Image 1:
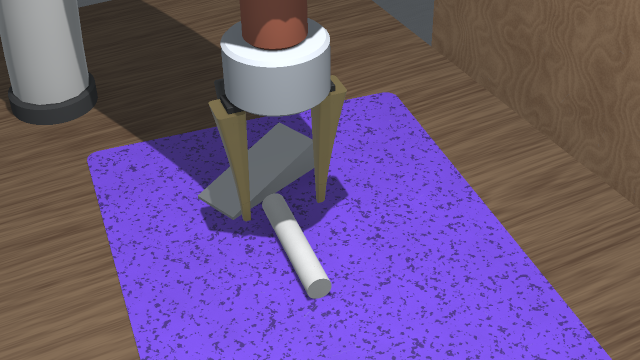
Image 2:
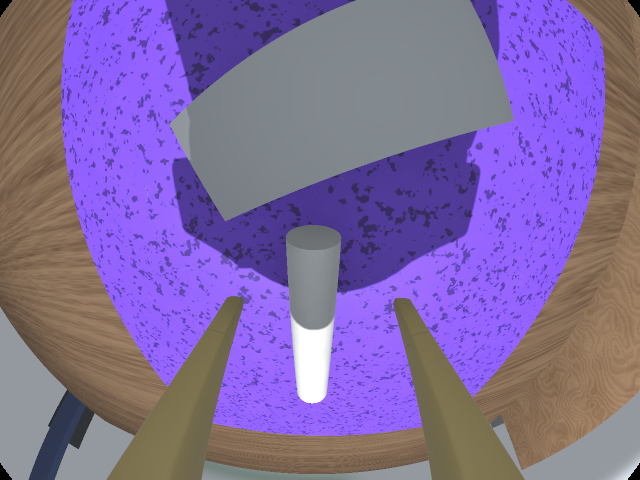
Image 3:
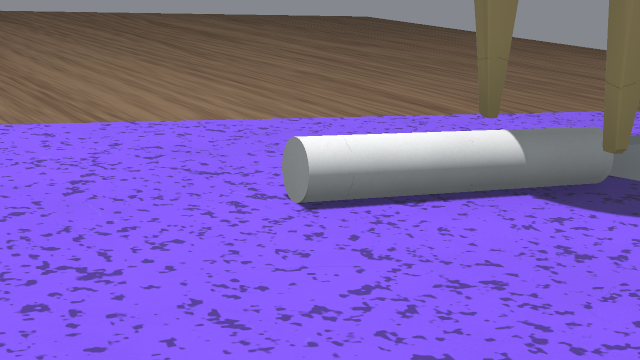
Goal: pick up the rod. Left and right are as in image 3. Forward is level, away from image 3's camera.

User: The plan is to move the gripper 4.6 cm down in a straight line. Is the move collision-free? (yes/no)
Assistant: no
